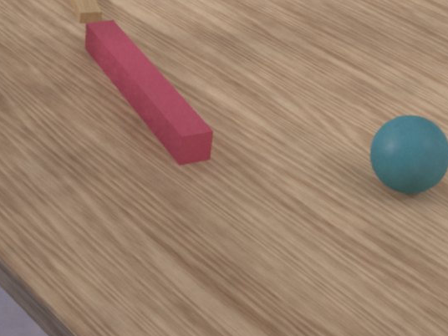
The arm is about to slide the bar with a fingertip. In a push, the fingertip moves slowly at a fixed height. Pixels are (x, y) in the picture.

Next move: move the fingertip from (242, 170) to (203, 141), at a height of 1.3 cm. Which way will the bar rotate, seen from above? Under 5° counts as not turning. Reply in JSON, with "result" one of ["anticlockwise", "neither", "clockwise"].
{"result": "neither"}
